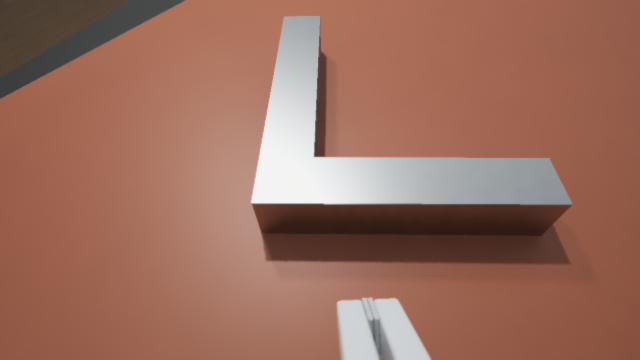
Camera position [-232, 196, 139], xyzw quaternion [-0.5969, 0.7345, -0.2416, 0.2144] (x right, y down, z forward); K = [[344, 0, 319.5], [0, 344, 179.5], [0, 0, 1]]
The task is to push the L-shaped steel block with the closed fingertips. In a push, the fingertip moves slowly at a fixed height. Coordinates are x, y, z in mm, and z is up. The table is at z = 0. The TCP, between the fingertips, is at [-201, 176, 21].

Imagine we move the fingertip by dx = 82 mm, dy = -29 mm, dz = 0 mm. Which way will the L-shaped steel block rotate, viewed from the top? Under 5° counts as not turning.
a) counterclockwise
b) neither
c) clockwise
a
